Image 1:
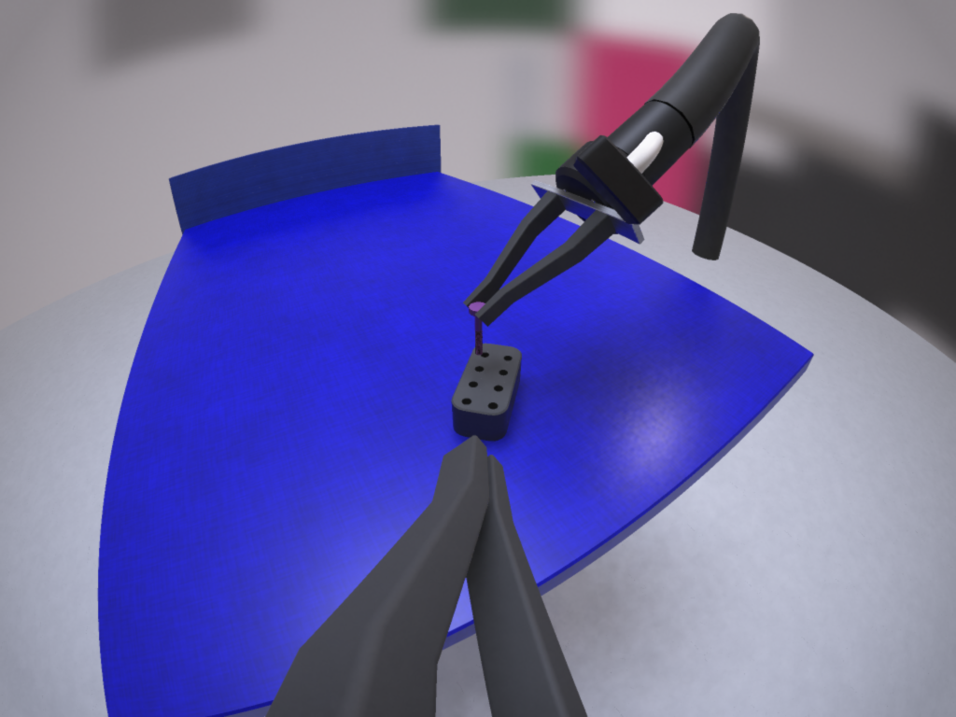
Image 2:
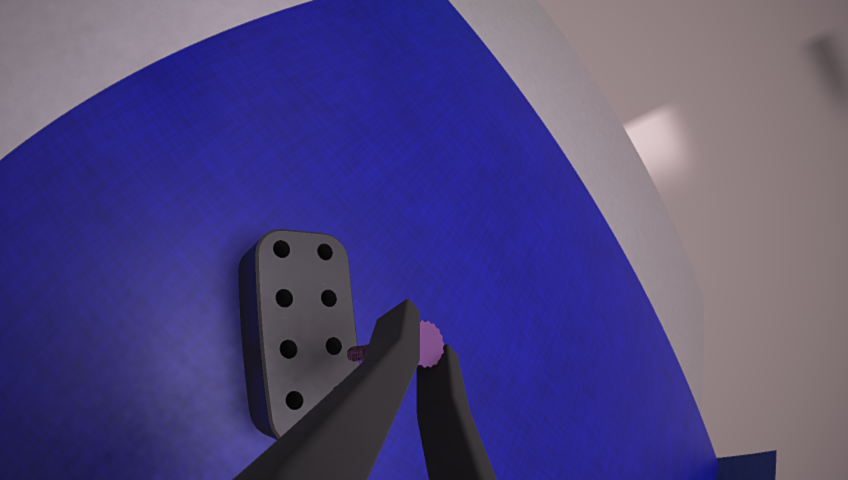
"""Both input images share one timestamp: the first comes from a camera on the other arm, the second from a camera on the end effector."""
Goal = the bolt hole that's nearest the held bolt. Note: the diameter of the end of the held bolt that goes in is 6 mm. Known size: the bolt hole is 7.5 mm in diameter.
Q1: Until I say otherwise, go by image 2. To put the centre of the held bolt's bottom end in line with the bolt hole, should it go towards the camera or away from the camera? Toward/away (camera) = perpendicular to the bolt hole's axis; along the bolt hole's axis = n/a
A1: towards
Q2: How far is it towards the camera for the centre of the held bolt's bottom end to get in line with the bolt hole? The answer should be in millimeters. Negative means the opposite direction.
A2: +1.3
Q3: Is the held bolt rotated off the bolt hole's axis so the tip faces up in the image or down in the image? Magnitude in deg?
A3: 0.5° down
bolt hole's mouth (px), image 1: (479, 368)
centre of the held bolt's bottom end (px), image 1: (478, 353)
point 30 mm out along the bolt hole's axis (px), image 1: (479, 338)
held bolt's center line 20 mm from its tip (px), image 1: (478, 332)
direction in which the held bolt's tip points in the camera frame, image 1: [0.01, 0.79, 0.61]
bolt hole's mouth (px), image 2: (333, 346)
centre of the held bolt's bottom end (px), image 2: (353, 354)
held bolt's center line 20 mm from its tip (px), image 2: (382, 350)
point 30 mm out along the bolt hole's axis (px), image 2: (373, 340)
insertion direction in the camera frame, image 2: [-0.64, 0.29, 0.71]
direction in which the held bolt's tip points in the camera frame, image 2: [-0.64, 0.30, 0.71]
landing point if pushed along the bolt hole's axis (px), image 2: (338, 355)
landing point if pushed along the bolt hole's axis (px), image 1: (478, 365)
